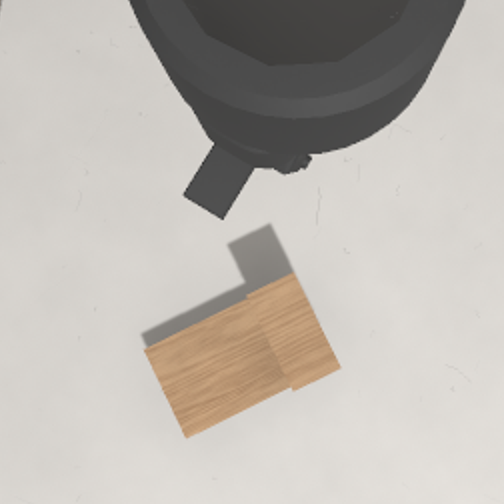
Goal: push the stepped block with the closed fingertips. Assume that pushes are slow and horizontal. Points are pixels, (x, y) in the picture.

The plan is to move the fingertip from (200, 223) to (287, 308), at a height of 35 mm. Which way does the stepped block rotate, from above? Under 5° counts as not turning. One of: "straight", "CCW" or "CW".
CW
